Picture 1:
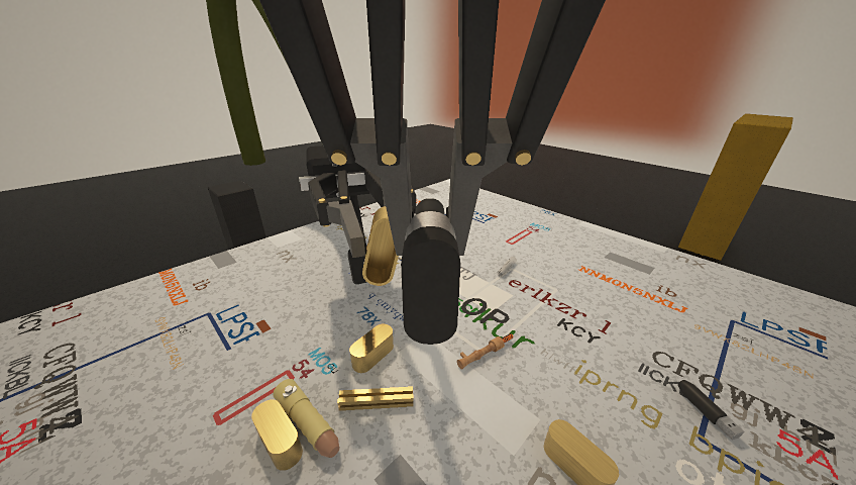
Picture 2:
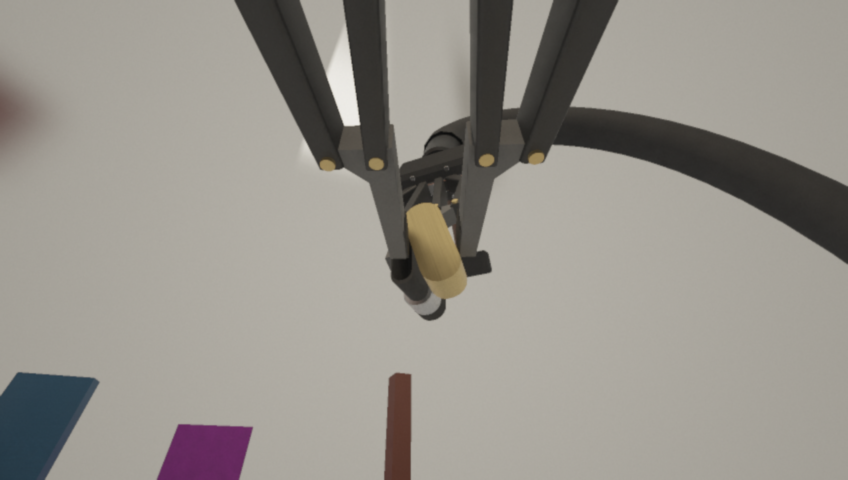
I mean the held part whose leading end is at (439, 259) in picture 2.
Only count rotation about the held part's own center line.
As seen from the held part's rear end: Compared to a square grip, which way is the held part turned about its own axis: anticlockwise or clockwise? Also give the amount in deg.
Anticlockwise, 16°
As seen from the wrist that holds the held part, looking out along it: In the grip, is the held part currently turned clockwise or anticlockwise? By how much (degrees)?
Anticlockwise, 16°
